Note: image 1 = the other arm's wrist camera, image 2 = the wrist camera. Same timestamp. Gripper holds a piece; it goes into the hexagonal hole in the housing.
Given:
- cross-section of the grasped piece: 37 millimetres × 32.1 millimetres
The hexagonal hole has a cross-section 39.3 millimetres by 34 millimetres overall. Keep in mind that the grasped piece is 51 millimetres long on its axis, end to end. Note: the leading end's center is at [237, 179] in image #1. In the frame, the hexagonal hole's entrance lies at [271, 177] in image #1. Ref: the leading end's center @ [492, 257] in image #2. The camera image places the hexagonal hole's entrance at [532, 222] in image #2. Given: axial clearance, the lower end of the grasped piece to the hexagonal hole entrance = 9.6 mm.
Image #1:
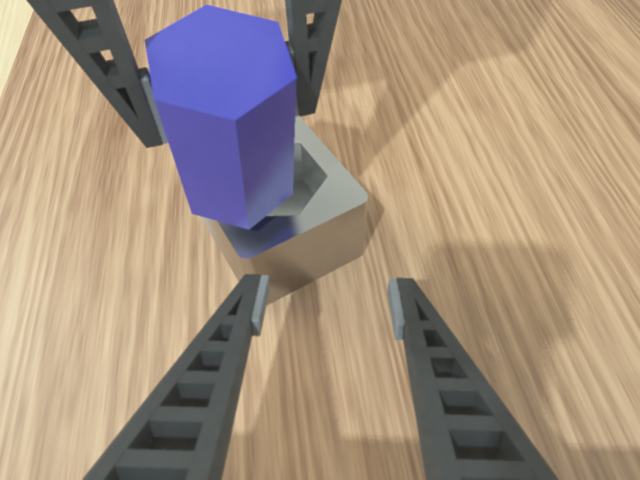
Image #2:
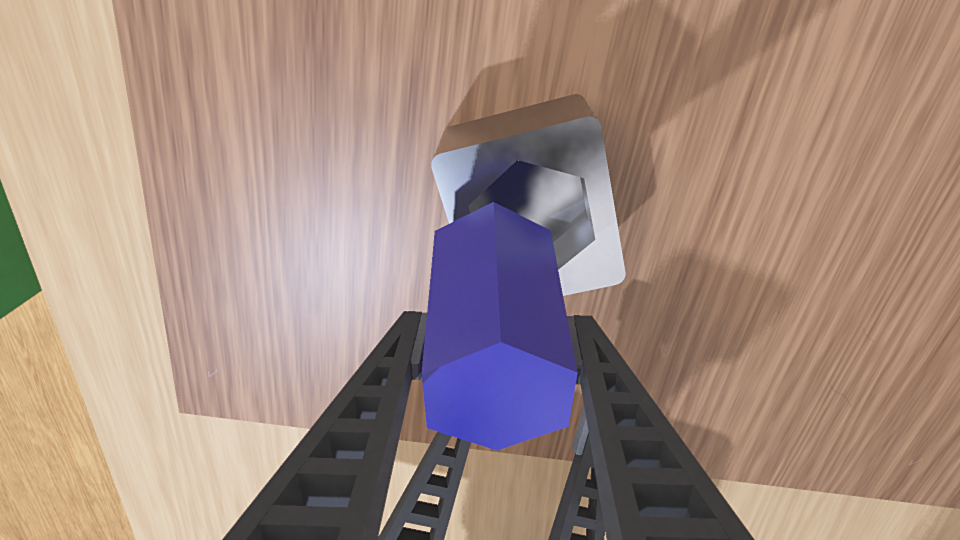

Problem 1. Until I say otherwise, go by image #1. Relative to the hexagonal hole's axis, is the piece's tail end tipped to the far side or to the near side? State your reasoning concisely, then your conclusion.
Leading end at [237, 179]
50 mm back along its center line: [220, 61]
If it were straight, that would be at [203, 37]
The difference has a component of 22.7 px to the near side
At about 2.39 px/mm, that's 22.7 / 2.39 = 9.5 mm
Its tail end leans asin(9.5 / 50) = 11° that way, so its leading end points to the far side
=> near side
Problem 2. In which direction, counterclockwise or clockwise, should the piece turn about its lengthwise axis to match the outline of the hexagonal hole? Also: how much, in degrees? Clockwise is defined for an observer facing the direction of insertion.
15° counterclockwise
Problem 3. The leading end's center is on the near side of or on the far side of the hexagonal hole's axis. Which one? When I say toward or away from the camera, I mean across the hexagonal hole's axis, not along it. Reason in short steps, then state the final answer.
Image #1: leading end at [237, 179], hexagonal hole at [271, 177]
Image #2: leading end at [492, 257], hexagonal hole at [532, 222]
Let g be the gap along the axis, d the offset away from image #1's camera, and s the offset to the right in image #1
s ≈ -11.2 mm
In image #1 it looks 1.0 mm out along the axis: 0.69 g + 0.72 d + 0.03 s = 1.0
In image #2 it looks 8.4 mm out along the axis: 0.4 g - 0.9 d + 0.18 s = 8.4
Solving: g = 9.6 mm, d = -7.3 mm
=> near side
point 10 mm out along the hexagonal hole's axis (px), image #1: [268, 156]
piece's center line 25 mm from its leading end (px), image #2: [495, 318]
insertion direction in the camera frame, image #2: [0.03, -0.47, 0.88]
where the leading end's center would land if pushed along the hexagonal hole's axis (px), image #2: [493, 242]
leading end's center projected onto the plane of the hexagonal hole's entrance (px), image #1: [242, 199]
